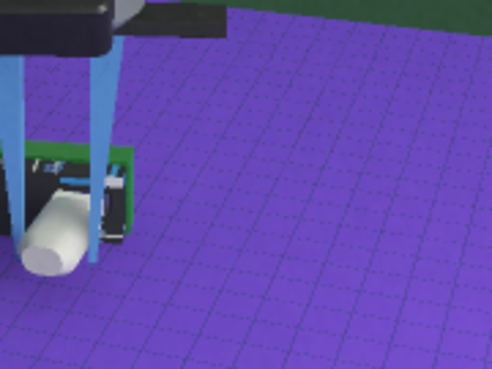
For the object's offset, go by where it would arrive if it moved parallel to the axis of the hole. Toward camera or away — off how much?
6 mm toward the camera.

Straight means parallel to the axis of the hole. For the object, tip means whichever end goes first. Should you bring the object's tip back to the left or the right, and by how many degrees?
The left, 9°

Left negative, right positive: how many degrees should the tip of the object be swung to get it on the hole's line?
-9°

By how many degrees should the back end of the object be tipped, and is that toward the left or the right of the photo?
9°, toward the right.
